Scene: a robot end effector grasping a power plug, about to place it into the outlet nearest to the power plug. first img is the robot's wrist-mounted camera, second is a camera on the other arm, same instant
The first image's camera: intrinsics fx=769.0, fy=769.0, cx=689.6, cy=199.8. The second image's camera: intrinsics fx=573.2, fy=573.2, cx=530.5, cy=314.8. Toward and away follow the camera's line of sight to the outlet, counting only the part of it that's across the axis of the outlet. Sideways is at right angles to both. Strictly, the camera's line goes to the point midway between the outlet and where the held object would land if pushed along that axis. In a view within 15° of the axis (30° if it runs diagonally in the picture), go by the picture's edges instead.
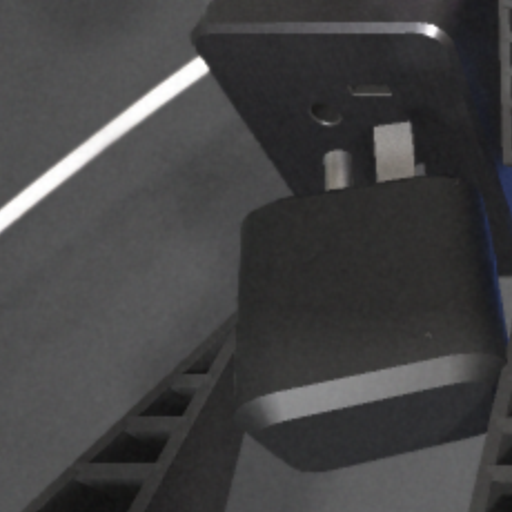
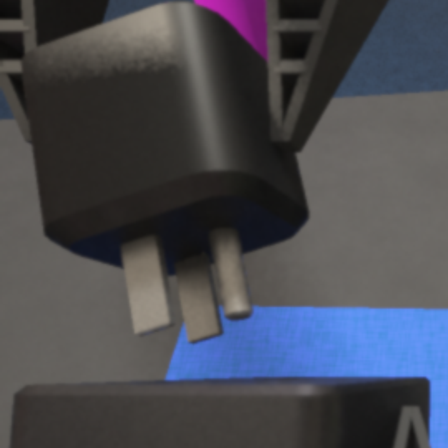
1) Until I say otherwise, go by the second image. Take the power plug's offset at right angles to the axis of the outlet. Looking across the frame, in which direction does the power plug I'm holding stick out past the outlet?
To the left.

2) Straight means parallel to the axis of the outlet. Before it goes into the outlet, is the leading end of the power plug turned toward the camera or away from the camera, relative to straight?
toward

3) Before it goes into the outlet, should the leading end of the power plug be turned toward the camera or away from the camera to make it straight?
away

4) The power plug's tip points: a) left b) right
b
